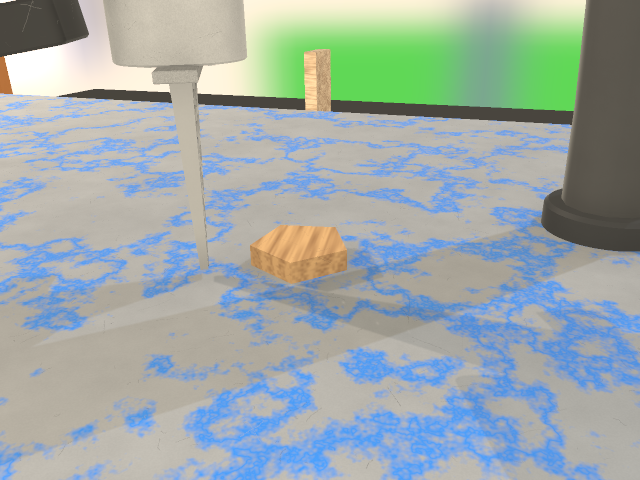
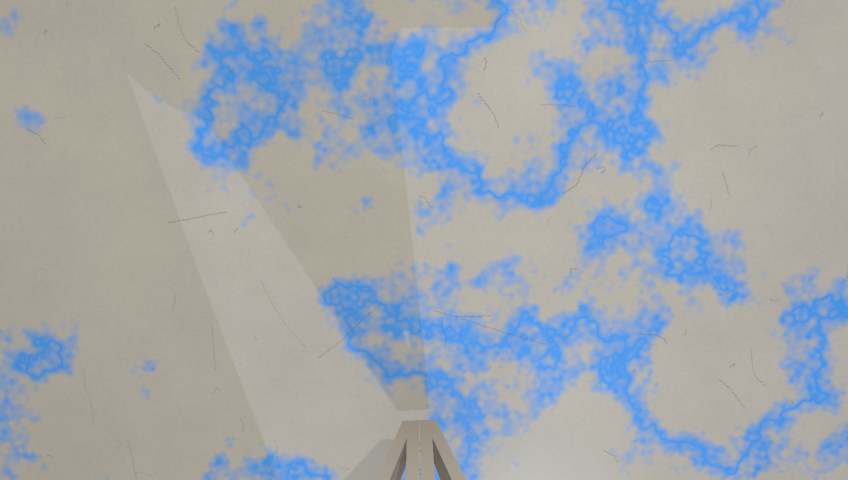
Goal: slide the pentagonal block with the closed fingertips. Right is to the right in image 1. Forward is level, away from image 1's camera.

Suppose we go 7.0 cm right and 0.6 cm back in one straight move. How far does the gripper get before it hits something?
About 3.9 cm
